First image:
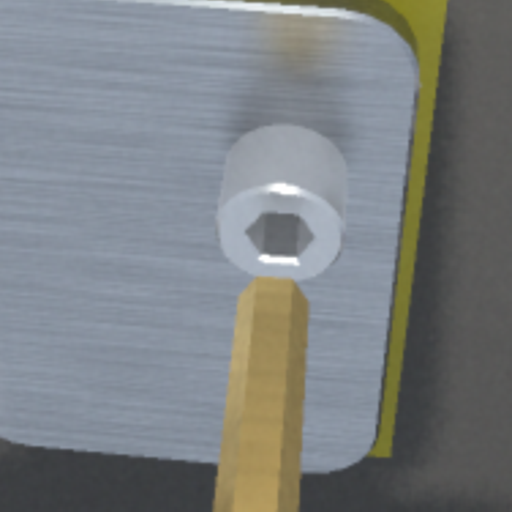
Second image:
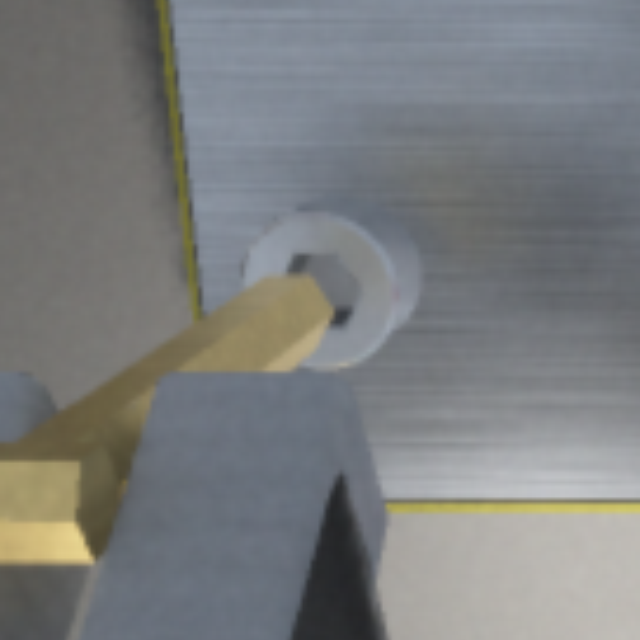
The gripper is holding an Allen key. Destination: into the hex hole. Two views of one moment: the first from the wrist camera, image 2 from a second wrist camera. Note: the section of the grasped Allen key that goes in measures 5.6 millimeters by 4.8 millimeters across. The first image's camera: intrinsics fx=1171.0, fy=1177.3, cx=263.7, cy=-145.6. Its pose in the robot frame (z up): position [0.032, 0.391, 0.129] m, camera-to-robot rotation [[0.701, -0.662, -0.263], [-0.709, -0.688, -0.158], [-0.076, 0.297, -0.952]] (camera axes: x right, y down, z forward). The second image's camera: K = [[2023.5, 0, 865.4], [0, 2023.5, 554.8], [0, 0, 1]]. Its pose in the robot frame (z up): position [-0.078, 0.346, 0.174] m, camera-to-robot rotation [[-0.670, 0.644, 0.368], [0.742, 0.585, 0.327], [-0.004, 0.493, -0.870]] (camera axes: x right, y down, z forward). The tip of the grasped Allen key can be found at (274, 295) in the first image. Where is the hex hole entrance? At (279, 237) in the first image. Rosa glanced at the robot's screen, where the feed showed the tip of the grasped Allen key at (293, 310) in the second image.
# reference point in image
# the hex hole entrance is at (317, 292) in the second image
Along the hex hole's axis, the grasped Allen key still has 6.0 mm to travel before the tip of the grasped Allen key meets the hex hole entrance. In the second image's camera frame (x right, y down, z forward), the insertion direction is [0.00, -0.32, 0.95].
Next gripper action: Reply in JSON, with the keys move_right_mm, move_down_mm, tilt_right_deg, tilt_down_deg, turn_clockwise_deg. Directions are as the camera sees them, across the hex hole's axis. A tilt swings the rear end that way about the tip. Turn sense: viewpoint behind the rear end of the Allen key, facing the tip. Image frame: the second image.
{"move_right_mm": 0.0, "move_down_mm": 0.0, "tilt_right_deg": 0, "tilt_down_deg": 0, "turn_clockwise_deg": 0}
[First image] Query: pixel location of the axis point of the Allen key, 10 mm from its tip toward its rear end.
(264, 408)
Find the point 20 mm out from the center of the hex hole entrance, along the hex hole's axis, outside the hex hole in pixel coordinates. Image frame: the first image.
(258, 460)
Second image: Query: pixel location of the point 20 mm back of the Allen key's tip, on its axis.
(193, 385)
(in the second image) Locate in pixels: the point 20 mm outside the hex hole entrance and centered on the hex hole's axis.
(228, 360)
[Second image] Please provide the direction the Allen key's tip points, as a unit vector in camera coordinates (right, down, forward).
[0.01, -0.32, 0.95]
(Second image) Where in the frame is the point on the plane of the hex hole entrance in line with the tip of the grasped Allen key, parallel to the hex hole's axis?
(317, 292)
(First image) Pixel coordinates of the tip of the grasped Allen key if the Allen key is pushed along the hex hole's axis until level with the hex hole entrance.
(279, 237)
